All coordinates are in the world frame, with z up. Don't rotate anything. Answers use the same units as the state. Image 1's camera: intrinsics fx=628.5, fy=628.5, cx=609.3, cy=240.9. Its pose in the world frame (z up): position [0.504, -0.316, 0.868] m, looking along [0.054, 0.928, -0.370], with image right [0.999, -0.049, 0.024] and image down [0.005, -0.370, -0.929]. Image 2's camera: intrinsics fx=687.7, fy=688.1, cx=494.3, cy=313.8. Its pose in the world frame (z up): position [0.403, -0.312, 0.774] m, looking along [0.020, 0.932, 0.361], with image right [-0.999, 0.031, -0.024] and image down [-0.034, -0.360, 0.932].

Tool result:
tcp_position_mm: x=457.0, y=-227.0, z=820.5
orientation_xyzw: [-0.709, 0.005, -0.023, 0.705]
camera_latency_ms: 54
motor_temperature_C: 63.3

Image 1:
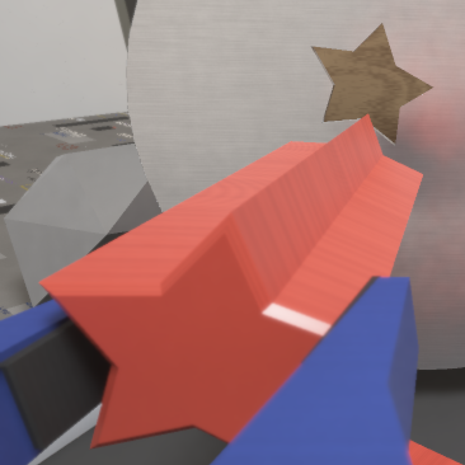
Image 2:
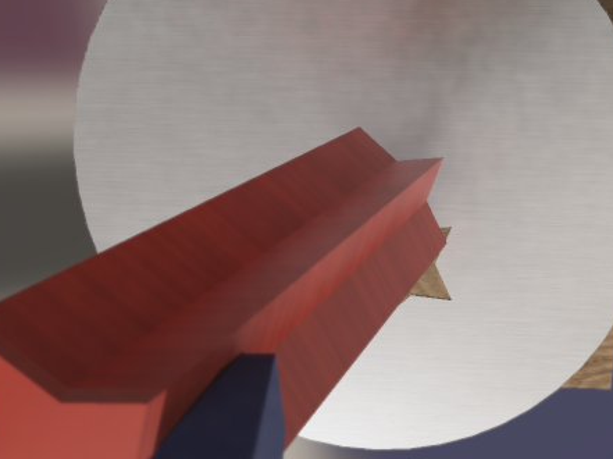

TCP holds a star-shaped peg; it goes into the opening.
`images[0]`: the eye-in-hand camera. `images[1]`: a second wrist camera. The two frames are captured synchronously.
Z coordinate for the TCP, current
820.5
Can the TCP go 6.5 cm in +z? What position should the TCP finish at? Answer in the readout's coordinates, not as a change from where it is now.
x=457.0, y=-227.0, z=885.5
